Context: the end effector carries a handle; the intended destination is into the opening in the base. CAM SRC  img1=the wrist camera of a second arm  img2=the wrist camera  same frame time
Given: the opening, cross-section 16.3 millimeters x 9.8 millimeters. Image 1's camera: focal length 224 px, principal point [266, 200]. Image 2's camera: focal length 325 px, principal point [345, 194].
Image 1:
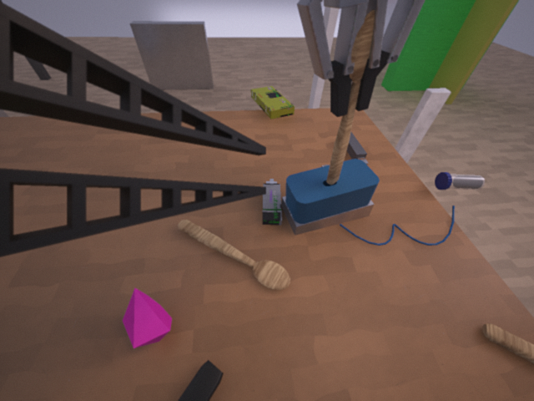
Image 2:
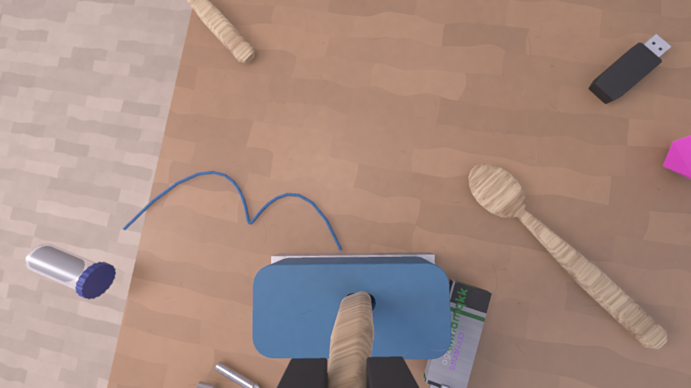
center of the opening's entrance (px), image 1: [329, 182]
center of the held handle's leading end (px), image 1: [331, 182]
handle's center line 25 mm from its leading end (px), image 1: [336, 165]
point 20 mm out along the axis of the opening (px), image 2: [359, 313]
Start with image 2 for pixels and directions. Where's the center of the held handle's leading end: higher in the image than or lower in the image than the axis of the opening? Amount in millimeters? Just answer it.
1.4 mm higher
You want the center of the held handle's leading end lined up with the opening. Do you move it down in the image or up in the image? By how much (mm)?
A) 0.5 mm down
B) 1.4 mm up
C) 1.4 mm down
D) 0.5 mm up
C
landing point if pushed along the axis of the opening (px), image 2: [356, 300]
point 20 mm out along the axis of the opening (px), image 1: [332, 168]
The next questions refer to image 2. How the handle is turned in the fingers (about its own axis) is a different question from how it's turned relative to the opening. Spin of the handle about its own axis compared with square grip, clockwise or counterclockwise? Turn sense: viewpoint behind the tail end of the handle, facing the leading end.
counterclockwise
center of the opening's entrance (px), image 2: [359, 303]
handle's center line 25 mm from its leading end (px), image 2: [354, 314]
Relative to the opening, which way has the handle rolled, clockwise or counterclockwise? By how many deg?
20° counterclockwise
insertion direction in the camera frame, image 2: [0.06, 0.10, 0.99]
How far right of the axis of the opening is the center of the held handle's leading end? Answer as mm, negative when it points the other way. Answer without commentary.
-1.8
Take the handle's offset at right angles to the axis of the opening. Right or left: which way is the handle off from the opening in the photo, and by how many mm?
Left, 1.8 mm
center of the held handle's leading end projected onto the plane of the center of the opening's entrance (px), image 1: [331, 183]
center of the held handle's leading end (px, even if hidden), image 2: [356, 300]
